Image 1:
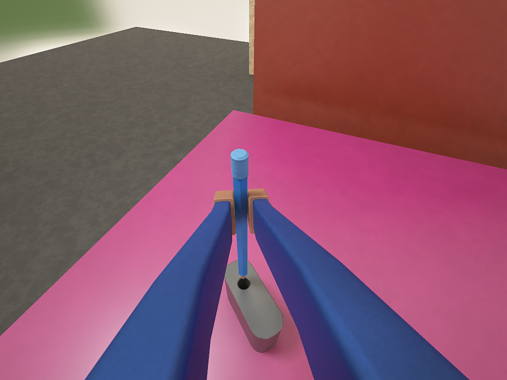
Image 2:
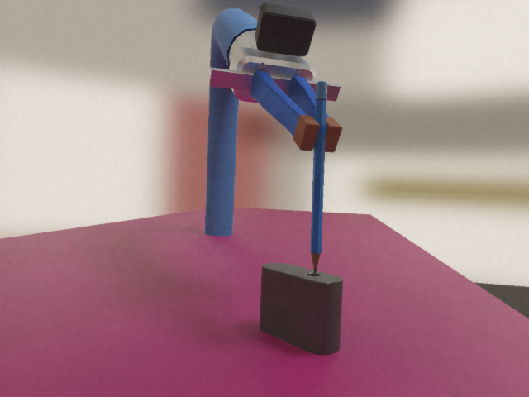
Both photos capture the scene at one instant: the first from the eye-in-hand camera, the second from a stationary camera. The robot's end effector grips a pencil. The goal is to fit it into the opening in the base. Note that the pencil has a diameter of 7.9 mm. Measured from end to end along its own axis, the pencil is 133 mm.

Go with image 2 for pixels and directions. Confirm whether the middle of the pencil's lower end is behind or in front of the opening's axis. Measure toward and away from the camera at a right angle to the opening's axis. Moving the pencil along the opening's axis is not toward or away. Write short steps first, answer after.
Image 2: leading end at [315, 273], opening at [313, 274]
Image 1: leading end at [243, 279], opening at [243, 283]
Let g be the gap along the axis, d the offset away from image 2's camera, and s the offset to the right in image 2
s ≈ 1.4 mm
In image 2 it looks 0.7 mm out along the axis: 0.98 g + 0.22 d = 0.7
In image 1 it looks 3.1 mm out along the axis: 0.39 g - 0.84 d + 0.37 s = 3.1
Solving: g = 1.3 mm, d = -2.5 mm
Answer: in front
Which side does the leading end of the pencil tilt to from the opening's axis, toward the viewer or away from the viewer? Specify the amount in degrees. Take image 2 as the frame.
toward, 1 deg
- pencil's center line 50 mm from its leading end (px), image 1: [242, 249]
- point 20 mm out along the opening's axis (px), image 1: [243, 272]
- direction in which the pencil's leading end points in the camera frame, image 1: [-0.03, 0.69, 0.73]
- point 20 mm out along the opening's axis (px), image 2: [314, 246]
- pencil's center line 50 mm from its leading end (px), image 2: [317, 201]
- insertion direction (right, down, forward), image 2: [-0.04, 1.00, 0.03]
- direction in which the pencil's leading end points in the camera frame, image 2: [-0.03, 1.00, 0.01]
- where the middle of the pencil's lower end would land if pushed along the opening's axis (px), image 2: [314, 275]
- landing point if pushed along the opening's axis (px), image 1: [243, 279]
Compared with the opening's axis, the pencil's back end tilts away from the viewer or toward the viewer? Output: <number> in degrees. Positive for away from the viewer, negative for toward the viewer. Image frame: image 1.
-1
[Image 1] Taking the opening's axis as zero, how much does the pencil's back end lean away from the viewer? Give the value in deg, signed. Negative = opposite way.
-1
